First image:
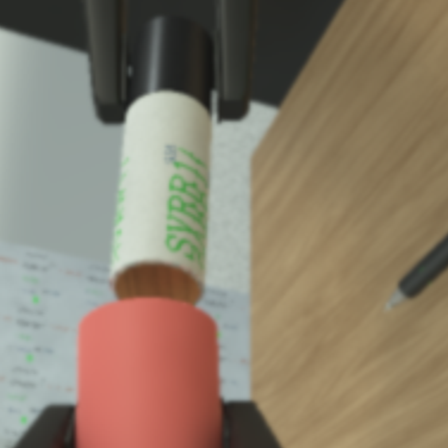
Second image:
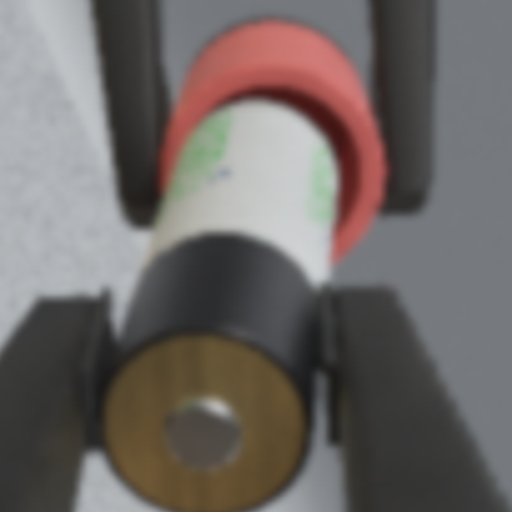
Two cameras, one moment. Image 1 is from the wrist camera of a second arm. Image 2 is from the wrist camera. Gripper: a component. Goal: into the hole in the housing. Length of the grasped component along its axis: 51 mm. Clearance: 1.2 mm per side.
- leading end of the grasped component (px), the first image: (157, 290)
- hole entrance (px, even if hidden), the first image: (148, 329)
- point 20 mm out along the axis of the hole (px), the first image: (147, 212)
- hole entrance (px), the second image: (272, 174)
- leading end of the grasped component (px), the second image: (256, 178)
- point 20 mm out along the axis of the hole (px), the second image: (272, 223)
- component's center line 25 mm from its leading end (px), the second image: (234, 283)
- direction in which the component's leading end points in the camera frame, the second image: [0.01, -0.43, 0.90]
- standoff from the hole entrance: 6.0 mm
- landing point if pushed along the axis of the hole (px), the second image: (257, 165)
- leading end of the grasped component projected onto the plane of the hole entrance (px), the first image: (157, 326)

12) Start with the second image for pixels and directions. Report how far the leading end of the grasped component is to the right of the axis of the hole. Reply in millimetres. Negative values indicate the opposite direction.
-1.4

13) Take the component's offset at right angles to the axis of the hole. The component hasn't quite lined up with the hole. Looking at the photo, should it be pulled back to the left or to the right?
It should be pulled back to the right.

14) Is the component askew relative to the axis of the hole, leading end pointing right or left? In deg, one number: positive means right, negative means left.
3.6

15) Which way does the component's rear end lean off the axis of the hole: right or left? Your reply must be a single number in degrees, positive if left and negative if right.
3.6

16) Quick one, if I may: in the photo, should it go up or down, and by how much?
Down, 0.8 mm

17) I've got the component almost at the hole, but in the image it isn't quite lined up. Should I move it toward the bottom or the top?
bottom

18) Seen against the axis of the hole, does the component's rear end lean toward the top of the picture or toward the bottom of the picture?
down

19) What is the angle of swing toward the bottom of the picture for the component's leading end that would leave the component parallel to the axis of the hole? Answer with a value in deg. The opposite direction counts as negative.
6.8

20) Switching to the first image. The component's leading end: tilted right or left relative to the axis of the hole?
left
